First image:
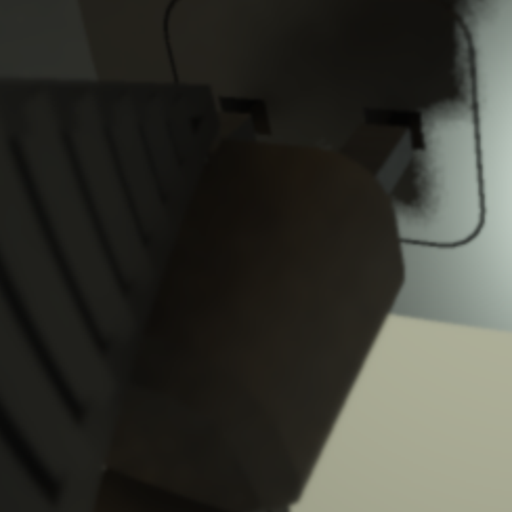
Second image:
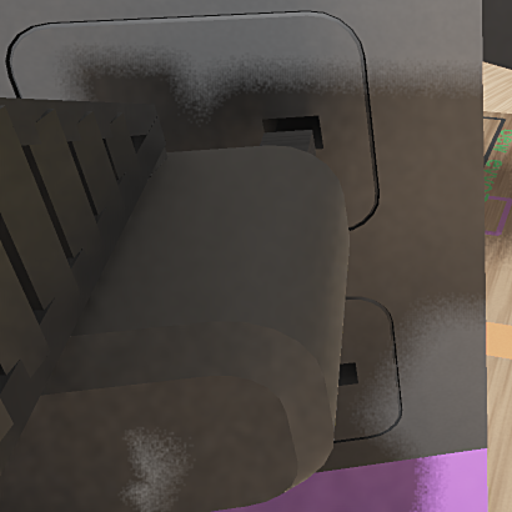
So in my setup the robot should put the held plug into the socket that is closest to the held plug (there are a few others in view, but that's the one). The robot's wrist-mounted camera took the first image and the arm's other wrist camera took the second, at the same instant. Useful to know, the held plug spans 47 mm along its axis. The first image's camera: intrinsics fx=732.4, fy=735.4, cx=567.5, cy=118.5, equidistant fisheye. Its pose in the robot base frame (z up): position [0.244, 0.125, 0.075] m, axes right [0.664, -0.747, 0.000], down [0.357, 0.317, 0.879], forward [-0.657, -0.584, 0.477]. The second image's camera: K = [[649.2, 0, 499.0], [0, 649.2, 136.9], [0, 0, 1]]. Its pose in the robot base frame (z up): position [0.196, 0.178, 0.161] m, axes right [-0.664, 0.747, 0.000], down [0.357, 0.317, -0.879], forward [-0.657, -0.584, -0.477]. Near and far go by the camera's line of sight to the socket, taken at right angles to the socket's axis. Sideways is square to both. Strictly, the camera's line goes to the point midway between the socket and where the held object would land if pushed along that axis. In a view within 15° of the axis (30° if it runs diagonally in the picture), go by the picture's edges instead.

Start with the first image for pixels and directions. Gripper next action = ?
It's lined up and straight, so guide it straight in.
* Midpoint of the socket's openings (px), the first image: (315, 122)
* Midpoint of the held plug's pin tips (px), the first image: (307, 131)
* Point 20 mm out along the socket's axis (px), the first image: (236, 211)
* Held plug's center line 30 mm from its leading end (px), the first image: (177, 284)
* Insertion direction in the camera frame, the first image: [0.16, -0.47, 0.87]
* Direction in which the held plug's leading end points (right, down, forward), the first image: [0.15, -0.47, 0.87]
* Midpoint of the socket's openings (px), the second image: (211, 140)
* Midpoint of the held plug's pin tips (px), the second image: (206, 148)
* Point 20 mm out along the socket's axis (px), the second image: (170, 225)
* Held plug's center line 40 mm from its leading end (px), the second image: (88, 387)
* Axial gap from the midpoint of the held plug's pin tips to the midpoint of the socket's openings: 2.3 mm
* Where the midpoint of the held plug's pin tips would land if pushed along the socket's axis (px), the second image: (210, 140)
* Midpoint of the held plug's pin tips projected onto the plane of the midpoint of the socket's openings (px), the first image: (315, 122)
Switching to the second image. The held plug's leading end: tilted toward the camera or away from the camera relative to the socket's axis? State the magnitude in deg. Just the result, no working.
0°
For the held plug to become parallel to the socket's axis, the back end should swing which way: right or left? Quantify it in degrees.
0°
